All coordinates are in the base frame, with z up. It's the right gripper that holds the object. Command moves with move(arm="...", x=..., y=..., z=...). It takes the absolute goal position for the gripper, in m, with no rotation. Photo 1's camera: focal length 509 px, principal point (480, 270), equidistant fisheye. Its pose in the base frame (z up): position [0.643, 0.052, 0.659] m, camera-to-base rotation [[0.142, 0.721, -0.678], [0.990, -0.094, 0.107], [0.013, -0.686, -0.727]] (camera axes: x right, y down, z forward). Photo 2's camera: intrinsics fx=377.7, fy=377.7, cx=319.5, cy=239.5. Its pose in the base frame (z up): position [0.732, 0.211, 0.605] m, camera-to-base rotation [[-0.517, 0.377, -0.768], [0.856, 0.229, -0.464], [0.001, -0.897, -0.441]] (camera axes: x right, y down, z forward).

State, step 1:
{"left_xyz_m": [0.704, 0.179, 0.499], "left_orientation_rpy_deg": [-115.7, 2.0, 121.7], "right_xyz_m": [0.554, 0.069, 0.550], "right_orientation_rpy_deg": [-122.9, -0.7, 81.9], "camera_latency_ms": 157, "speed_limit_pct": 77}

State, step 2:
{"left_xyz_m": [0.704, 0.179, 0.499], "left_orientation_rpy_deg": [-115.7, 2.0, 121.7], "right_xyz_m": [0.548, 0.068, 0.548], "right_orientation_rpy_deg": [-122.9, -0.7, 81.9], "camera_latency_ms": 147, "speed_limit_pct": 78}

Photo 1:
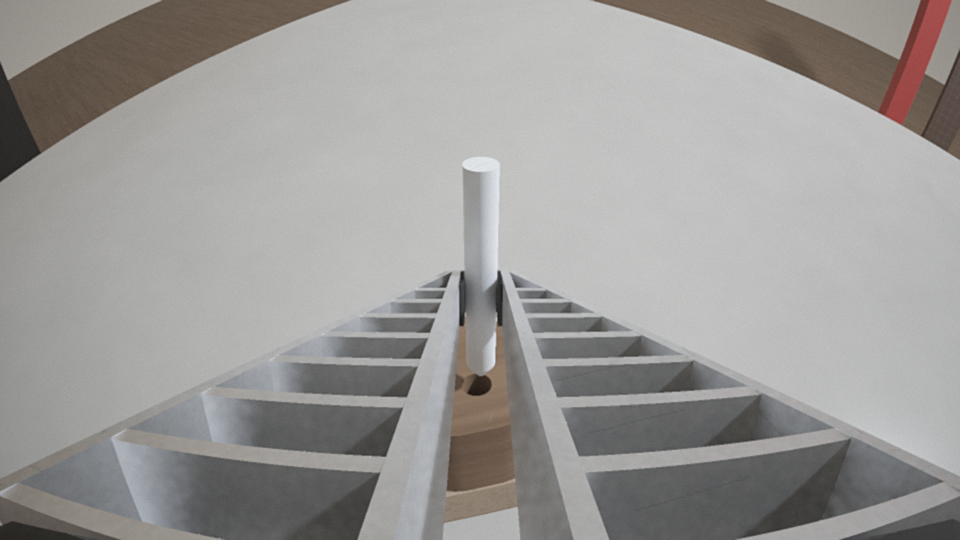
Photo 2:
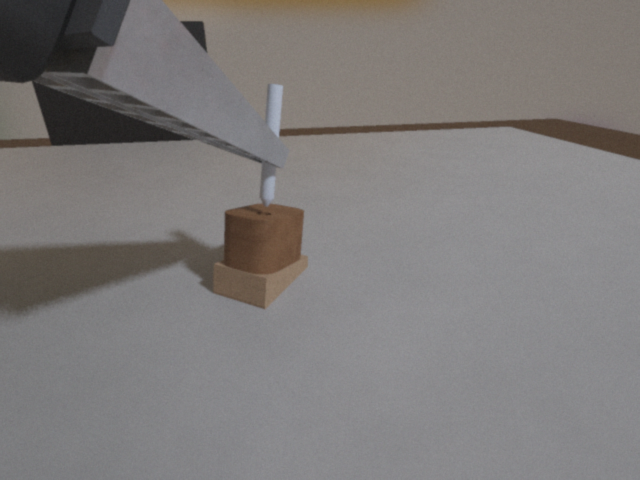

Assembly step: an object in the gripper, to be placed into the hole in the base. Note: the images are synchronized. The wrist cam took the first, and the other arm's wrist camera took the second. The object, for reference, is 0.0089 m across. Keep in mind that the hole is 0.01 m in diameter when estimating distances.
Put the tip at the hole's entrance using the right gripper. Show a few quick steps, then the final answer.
Now at [0.548, 0.068, 0.548]
Move by [0.001, -0.001, -0.005]
x: 0.548 + 0.001 = 0.549
y: 0.068 - 0.001 = 0.067
z: 0.548 - 0.005 = 0.543
Answer: move(arm="right", x=0.549, y=0.067, z=0.543)
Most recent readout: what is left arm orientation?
[-115.7, 2.0, 121.7]
